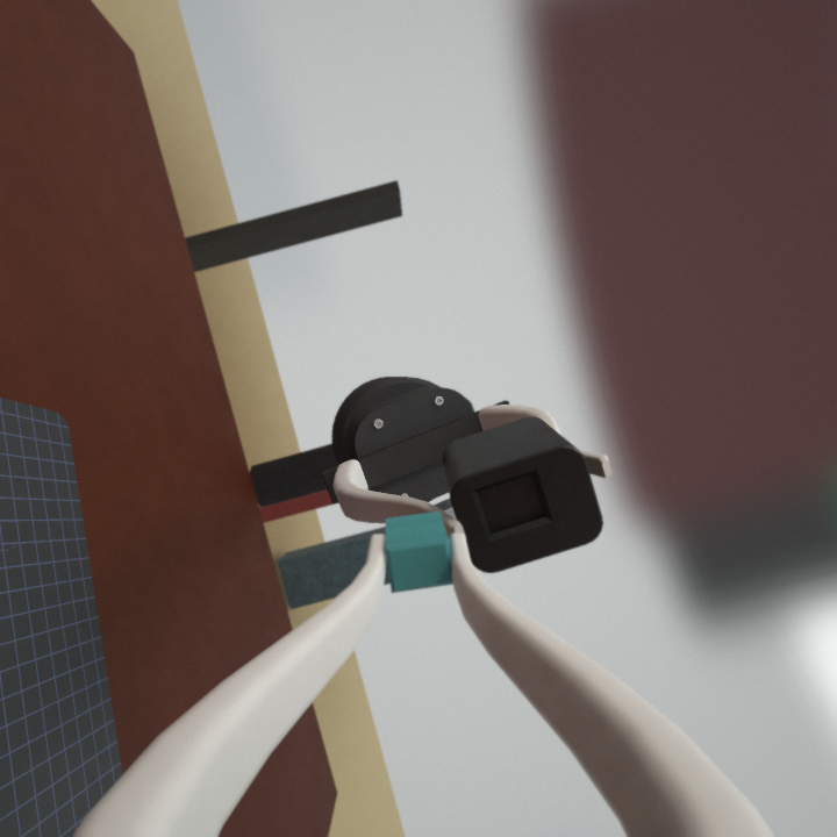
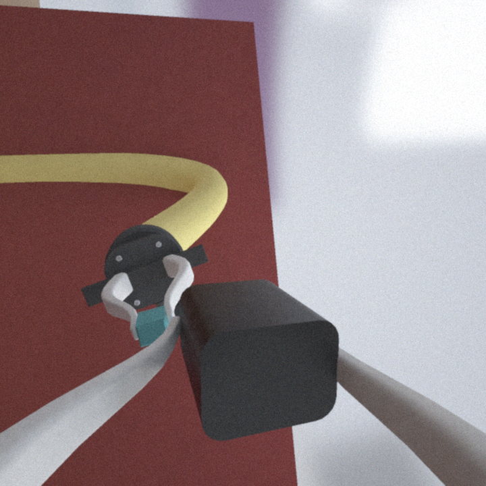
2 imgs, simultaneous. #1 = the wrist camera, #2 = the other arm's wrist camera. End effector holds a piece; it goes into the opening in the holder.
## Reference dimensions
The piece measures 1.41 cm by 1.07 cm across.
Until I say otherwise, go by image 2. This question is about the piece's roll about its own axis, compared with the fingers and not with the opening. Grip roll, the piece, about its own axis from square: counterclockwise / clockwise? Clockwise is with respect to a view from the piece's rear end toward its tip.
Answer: Counterclockwise
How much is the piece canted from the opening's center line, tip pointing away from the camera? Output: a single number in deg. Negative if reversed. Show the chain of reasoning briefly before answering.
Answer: Tip at [152, 333]
20 mm back along its center line: [153, 319]
If it were straight, that would be at [151, 318]
The difference has a component of 1.8 px away from the camera
At about 1.77 px/mm, that's 1.8 / 1.77 = 1.0 mm
Its rear end leans asin(1.0 / 20) = 3° that way, so its tip points towards the camera
Answer: -3
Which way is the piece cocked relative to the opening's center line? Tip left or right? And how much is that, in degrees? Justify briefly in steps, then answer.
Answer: Tip at [152, 333]
20 mm back along its center line: [153, 319]
If it were straight, that would be at [151, 318]
The difference has a component of 1.8 px right
At about 1.96 px/mm, that's 1.8 / 1.96 = 0.9 mm
Its rear end leans asin(0.9 / 20) = 3° that way, so its tip points left
Answer: 3° left
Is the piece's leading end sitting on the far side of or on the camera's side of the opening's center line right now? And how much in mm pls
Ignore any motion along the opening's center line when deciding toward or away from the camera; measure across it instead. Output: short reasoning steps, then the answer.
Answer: Tip at [152, 333], opening at [220, 325]
Gap along the axis ≈ 24.6 mm
Pushed straight in, it lands at [155, 357]
Its miss has a component of 4.8 px away from the camera
Scale that way ≈ 2.2 px/mm
Offset = 4.8 / 2.2 = 2.2 mm
Answer: 2.2 mm to the far side
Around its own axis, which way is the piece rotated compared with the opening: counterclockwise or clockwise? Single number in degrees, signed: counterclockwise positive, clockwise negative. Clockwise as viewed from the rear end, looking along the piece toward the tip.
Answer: -11
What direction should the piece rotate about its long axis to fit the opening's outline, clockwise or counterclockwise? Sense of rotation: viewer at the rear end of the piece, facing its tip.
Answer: Counterclockwise
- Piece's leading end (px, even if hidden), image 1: [415, 533]
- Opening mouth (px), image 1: [512, 506]
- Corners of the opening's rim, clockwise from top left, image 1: [477, 493], [533, 475], [546, 518], [491, 536]
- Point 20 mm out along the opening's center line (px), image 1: [524, 530]
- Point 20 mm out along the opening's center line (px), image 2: [211, 310]
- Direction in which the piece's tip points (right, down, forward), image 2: [0.23, 0.11, -0.97]
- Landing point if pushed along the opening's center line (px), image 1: [414, 503]
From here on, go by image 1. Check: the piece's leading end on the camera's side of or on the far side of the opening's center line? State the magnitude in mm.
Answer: 8.5 mm to the camera's side
